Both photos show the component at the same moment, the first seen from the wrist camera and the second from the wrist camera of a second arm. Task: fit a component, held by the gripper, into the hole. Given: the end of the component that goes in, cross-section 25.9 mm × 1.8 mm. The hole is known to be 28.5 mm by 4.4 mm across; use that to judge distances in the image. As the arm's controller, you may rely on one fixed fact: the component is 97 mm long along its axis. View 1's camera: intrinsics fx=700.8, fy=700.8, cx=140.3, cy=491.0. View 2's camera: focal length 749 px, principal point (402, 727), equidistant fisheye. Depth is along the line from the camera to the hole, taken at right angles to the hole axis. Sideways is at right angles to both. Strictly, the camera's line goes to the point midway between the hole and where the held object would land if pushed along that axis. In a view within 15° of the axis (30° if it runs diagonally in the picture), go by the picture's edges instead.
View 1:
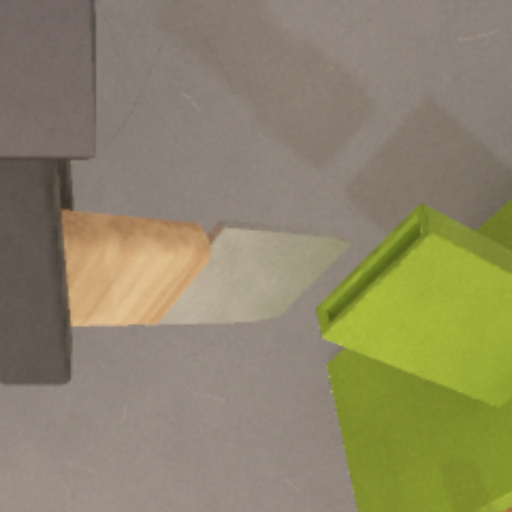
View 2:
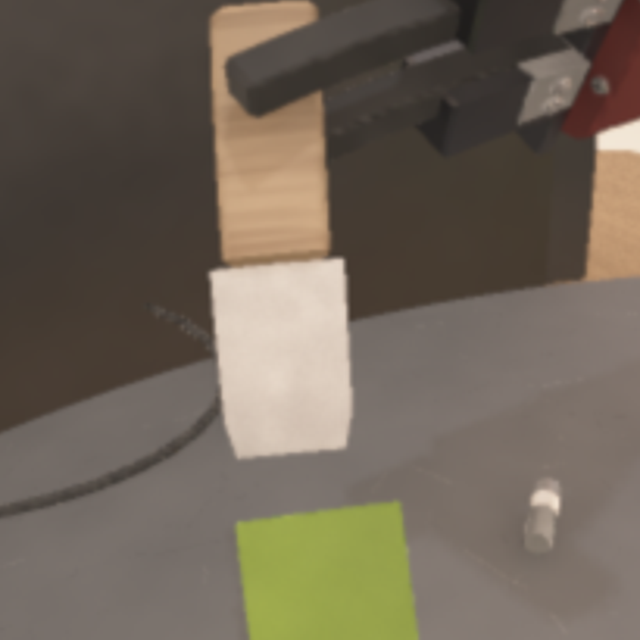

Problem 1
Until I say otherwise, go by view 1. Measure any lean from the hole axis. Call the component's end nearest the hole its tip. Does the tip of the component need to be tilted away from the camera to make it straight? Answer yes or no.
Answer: no
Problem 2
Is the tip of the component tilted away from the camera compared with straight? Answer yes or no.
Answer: yes
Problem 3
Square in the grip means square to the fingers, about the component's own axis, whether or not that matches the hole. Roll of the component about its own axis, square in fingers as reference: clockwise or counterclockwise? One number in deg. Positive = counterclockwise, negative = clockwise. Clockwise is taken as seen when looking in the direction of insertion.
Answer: 1
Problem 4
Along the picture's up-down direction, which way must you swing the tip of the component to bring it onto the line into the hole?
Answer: Downward
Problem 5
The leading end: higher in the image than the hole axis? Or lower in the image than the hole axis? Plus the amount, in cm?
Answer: Lower, 0.56 cm
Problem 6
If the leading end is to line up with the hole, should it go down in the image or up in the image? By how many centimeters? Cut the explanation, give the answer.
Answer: Up, 0.56 cm
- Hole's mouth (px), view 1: (367, 274)
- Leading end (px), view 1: (312, 280)
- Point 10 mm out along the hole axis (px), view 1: (333, 258)
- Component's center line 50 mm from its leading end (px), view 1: (136, 274)
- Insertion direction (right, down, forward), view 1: [0.88, 0.21, 0.42]
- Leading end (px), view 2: (291, 452)
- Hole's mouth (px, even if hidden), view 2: (318, 515)
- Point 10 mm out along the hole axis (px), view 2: (312, 470)
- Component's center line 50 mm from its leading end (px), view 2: (273, 214)
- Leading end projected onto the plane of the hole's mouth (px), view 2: (298, 513)
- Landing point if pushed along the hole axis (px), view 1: (358, 300)
